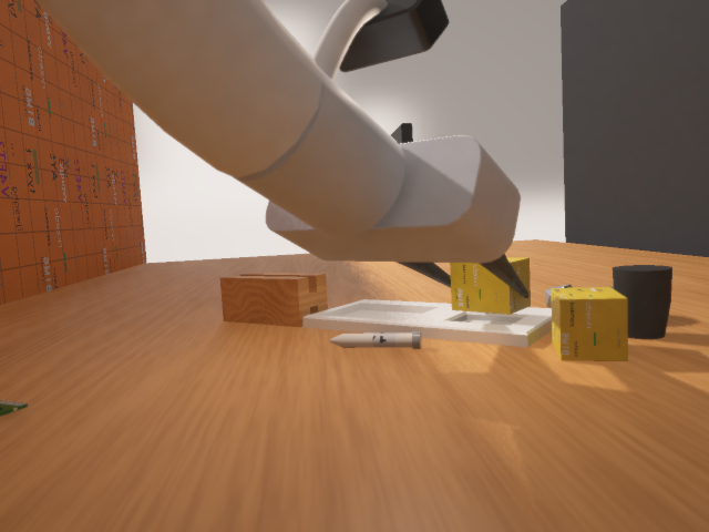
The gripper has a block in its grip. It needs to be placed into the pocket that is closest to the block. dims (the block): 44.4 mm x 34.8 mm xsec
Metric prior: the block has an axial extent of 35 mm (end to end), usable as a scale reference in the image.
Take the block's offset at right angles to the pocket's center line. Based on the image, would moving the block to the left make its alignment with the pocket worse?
No
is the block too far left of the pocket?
no
